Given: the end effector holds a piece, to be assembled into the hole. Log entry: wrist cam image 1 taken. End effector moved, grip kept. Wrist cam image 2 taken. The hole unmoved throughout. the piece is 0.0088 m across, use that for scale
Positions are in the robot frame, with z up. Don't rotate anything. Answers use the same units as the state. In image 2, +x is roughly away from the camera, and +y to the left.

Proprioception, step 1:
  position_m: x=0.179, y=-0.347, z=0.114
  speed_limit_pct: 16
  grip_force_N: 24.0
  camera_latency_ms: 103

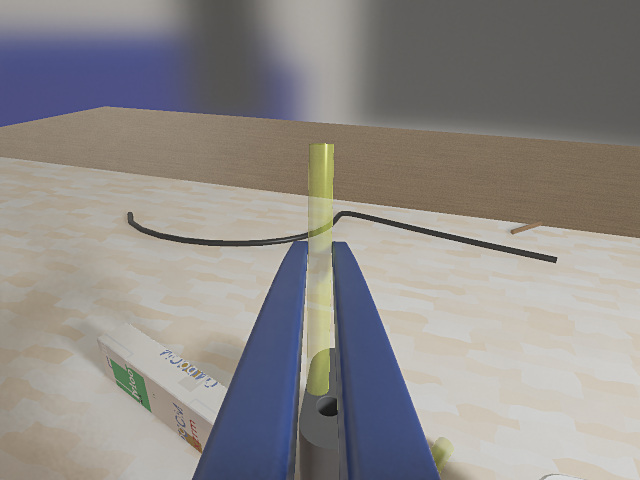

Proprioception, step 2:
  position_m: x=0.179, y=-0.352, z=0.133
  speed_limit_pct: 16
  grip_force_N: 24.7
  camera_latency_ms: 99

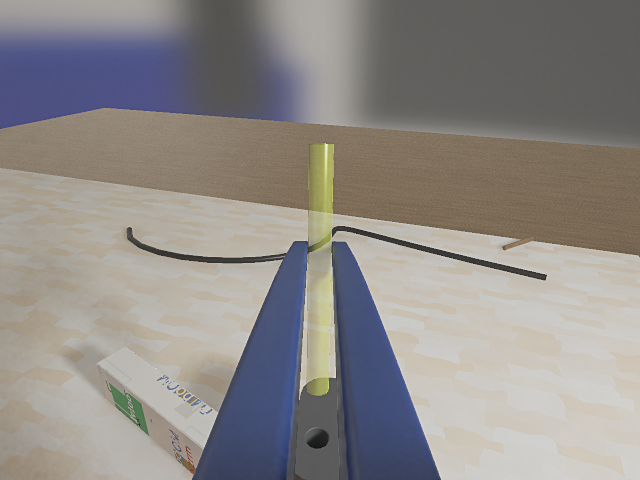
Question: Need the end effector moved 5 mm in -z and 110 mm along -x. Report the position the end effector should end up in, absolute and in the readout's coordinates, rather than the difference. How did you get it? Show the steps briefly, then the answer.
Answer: Now at x=0.179, y=-0.352, z=0.133
Move by x=-0.110, y=0.000, z=-0.005
x: 0.179 - 0.110 = 0.069
y: -0.352 + 0.000 = -0.352
z: 0.133 - 0.005 = 0.128
Final answer: x=0.069, y=-0.352, z=0.128
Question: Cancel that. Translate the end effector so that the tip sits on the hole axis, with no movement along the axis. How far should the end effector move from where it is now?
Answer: x=-0.002, y=0.000, z=0.000
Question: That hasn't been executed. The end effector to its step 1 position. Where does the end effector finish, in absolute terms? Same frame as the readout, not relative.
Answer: x=0.179, y=-0.347, z=0.114
